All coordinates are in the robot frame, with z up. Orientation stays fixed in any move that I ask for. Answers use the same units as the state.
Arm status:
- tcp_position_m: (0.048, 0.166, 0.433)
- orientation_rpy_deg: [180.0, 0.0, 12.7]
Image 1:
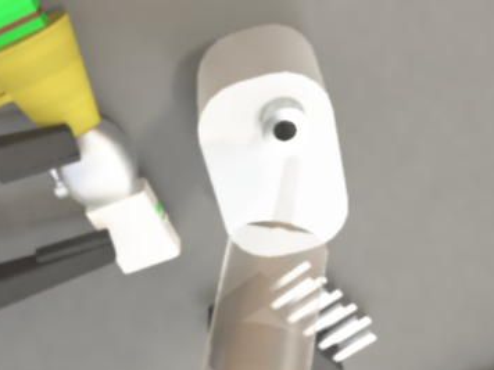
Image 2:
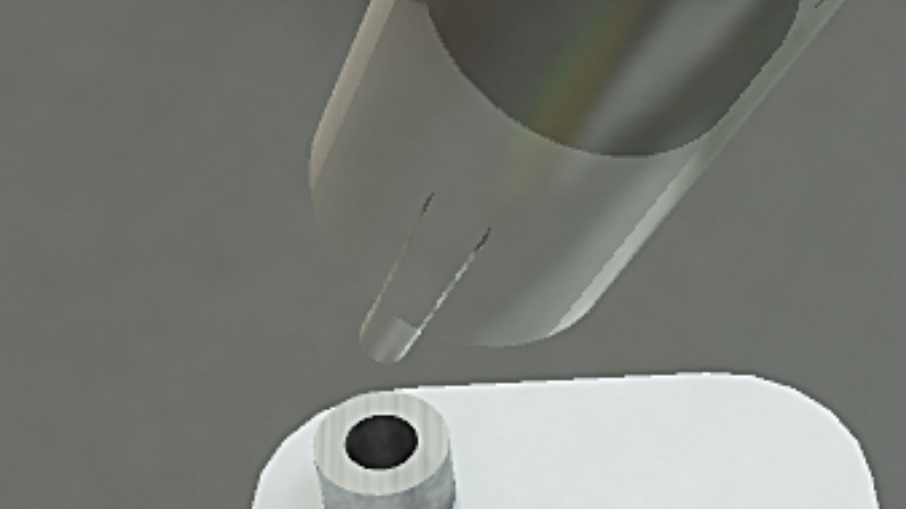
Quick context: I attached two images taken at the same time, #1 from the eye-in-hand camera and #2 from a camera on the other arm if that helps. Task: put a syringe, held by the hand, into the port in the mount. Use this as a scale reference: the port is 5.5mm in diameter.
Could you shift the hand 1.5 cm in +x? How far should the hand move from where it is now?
(0.015, 0.000, 0.000)
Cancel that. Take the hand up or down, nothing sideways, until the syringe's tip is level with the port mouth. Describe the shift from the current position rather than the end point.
(0.000, 0.000, -0.011)
